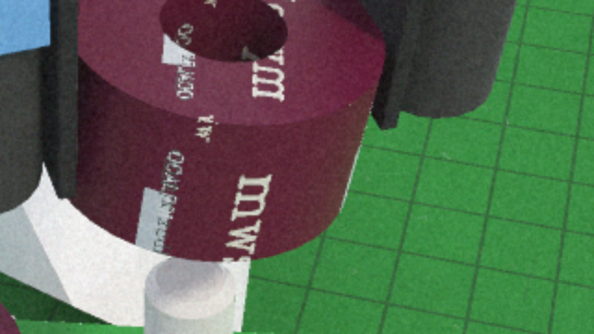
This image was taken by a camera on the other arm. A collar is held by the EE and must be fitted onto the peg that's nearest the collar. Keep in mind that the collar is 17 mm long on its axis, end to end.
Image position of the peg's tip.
(190, 278)
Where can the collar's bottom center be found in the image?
(196, 161)
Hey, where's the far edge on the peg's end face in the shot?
(191, 254)
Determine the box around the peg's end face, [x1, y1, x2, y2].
[156, 254, 224, 302]
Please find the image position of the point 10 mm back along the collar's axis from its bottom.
(212, 81)
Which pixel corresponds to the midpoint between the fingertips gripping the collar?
(202, 109)
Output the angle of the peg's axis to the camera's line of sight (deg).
46
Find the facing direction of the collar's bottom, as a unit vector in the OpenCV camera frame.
[-0.09, 0.72, 0.69]
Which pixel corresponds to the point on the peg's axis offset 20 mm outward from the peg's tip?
(196, 135)
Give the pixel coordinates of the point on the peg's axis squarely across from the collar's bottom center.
(195, 159)
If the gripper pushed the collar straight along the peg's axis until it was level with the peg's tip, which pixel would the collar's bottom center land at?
(191, 279)
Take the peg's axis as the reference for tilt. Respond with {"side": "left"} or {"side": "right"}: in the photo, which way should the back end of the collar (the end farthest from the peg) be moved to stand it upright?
{"side": "left"}
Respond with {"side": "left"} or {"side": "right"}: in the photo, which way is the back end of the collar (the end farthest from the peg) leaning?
{"side": "right"}
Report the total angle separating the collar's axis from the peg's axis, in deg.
7
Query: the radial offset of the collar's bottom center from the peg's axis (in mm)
0.3
